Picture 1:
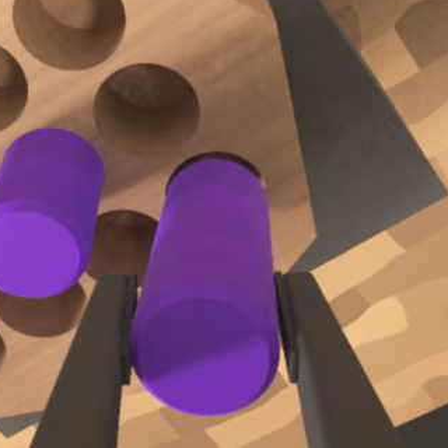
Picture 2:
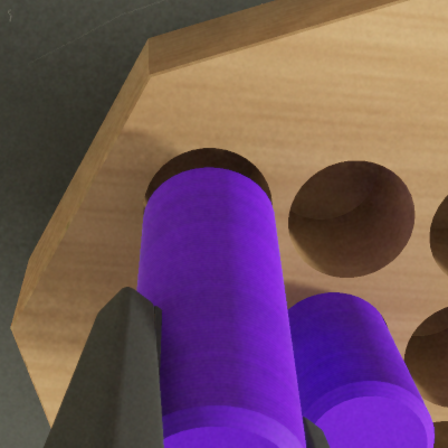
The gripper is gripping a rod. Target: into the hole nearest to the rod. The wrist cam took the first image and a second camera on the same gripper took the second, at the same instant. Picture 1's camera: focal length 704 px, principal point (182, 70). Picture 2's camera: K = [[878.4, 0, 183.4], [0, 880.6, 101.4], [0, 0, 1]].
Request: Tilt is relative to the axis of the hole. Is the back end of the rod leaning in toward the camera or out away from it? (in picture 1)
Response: toward
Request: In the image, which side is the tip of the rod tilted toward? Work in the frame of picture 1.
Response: Right
